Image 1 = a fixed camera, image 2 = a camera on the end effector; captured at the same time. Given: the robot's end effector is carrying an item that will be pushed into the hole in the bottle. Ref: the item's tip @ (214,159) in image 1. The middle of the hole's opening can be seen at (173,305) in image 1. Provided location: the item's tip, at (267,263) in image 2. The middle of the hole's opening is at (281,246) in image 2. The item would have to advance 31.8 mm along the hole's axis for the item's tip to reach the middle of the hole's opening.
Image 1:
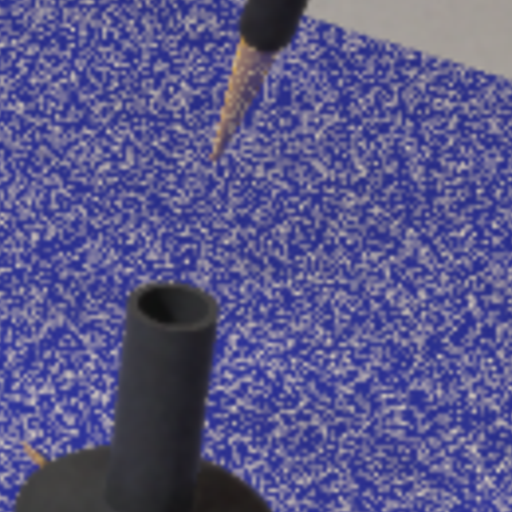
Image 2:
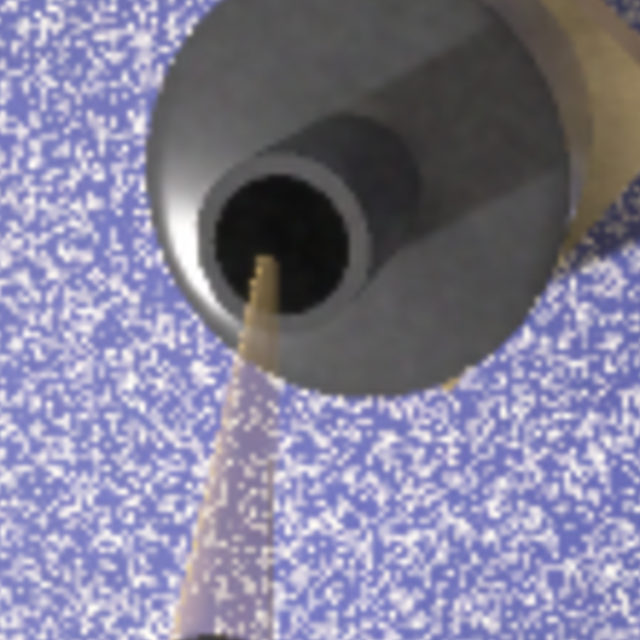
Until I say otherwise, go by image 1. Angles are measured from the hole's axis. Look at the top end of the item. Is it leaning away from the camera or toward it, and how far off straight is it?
Toward the camera, 28.8 degrees
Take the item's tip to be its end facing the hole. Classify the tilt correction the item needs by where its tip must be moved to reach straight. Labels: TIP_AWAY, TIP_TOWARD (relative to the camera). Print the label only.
TIP_TOWARD
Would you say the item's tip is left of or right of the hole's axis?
right
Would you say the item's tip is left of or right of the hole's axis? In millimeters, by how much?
right, 4.2 mm
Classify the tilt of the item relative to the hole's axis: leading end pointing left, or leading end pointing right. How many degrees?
left, 7.2°
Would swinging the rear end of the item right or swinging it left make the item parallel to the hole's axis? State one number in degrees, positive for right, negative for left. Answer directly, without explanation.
-7.2
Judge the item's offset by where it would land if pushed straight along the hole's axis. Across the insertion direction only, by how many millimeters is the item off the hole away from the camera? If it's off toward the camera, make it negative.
+3.6 mm
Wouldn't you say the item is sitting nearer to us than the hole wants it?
No
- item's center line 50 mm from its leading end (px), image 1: (269,19)
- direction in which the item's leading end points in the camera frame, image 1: [0.01, 0.49, 0.87]
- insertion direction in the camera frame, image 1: [0.01, 0.86, 0.51]
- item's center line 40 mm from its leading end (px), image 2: (226,610)
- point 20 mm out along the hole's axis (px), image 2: (243,277)
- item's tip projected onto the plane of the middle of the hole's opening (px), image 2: (326,215)
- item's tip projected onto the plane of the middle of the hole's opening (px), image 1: (196,299)
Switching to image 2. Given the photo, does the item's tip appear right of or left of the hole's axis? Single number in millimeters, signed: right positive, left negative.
4.6
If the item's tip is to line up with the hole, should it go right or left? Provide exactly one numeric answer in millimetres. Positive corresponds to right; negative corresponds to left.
-4.6
